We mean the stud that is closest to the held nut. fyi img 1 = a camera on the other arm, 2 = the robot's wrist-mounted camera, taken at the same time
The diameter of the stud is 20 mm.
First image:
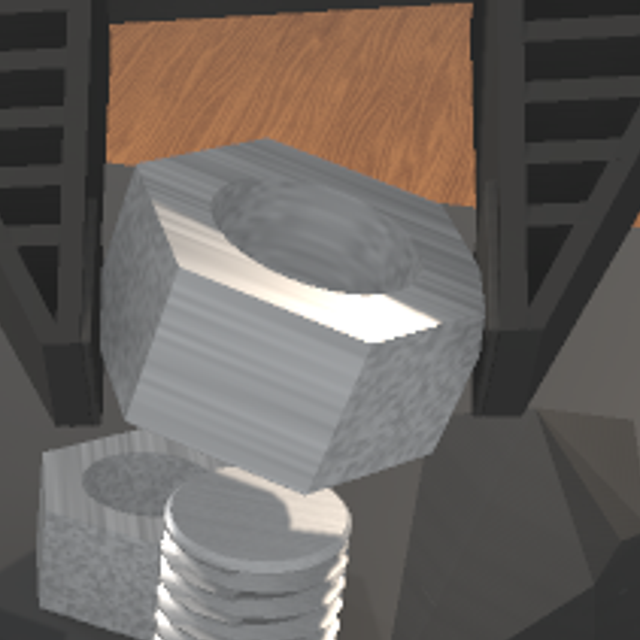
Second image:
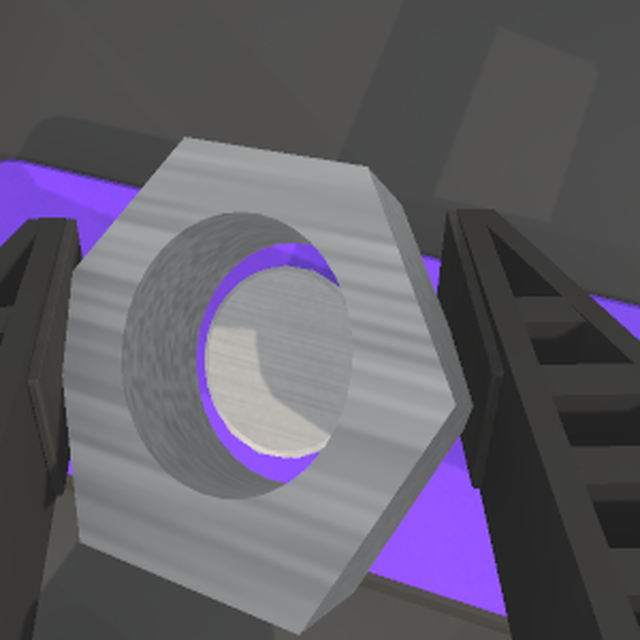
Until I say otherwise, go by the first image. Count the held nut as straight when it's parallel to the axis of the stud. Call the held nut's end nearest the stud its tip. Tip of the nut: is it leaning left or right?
Left.

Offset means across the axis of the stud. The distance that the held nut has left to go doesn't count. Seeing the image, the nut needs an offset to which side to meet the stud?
The right
